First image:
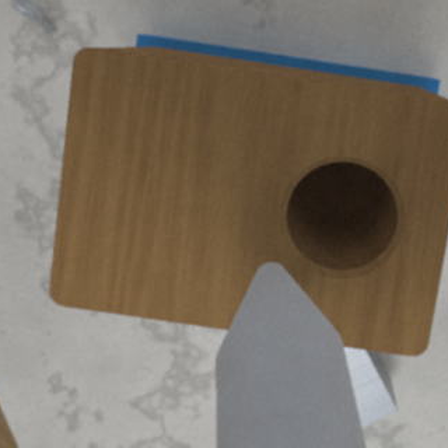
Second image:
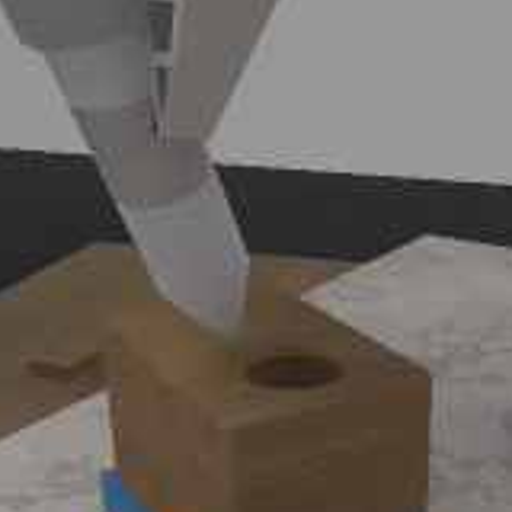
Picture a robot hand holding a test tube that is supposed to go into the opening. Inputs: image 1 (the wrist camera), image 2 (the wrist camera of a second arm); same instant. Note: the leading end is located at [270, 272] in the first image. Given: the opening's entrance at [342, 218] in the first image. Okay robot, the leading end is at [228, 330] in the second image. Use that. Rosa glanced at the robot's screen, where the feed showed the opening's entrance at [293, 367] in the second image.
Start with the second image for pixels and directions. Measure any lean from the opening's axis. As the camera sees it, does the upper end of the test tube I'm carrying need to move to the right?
Yes
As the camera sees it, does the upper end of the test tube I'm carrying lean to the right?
No
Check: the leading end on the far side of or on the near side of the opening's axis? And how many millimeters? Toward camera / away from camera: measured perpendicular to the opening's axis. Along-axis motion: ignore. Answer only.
far side, 7.3 mm
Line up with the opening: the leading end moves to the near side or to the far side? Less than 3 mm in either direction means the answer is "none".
near side
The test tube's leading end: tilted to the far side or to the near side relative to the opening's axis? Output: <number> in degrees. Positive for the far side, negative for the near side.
22
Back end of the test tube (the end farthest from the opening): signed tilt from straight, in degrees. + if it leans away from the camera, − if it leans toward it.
-22°
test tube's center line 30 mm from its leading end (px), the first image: [286, 406]
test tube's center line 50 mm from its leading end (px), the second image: [159, 171]
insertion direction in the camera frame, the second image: [-0.05, 0.93, 0.37]
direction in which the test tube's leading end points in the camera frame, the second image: [0.11, 0.69, 0.72]
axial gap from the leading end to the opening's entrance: 8.1 mm
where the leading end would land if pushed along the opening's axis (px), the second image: [230, 359]
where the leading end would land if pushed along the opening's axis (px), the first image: [273, 258]
